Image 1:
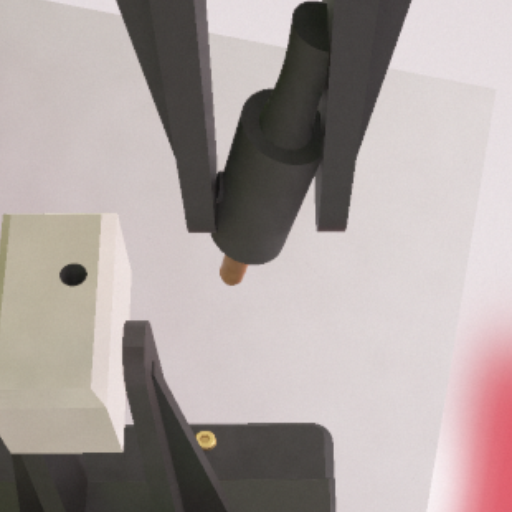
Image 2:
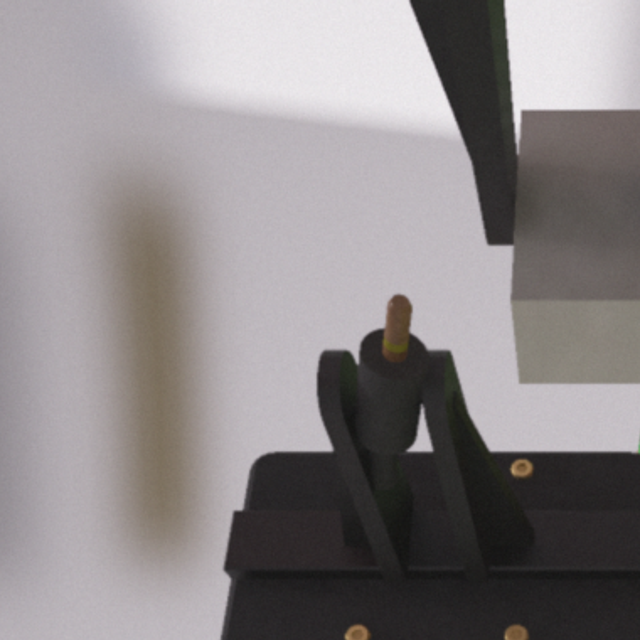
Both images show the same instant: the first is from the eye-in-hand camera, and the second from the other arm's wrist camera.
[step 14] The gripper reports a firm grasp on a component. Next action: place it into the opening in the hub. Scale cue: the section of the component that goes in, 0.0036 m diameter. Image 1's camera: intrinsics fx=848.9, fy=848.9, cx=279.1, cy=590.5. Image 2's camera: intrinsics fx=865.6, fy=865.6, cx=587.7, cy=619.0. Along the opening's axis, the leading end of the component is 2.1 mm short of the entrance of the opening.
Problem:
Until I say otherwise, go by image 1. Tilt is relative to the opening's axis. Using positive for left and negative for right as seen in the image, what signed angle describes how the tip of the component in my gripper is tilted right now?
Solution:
15°
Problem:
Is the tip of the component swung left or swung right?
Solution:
It's swung left.
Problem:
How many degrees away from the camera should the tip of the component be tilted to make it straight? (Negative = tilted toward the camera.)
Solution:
-5°
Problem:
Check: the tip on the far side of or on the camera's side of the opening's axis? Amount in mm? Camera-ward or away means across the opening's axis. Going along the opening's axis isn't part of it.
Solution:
camera's side, 7 mm
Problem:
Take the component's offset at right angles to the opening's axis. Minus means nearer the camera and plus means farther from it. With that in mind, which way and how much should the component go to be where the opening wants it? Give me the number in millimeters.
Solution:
+7 mm
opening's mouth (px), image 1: [73, 274]
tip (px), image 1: [230, 277]
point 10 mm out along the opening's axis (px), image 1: [57, 227]
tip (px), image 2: [400, 301]
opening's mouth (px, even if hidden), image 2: [565, 276]
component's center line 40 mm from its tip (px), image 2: [381, 469]
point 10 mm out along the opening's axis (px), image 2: [566, 329]
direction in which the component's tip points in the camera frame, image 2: [0.27, -0.46, -0.85]
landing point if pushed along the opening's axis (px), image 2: [397, 289]
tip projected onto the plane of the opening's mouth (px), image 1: [230, 287]
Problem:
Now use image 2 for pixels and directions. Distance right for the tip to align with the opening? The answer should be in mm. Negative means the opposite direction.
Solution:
24
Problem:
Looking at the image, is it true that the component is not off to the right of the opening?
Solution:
Yes
